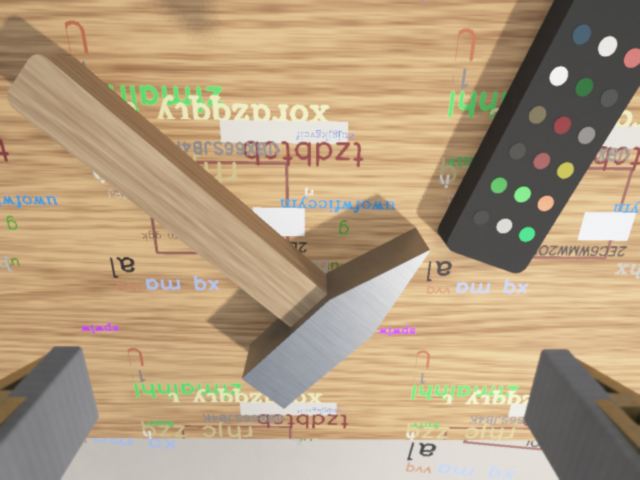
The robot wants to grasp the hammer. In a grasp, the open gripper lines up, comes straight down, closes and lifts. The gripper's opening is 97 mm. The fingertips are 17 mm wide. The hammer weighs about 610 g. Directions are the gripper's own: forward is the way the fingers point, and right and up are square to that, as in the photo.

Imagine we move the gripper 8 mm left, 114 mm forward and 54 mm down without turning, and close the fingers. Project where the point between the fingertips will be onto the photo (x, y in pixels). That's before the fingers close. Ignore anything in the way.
(298, 312)

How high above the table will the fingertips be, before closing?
9 mm

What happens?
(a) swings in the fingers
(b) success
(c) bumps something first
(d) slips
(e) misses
b

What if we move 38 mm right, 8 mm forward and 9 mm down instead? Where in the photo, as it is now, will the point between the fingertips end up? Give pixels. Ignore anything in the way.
(467, 391)
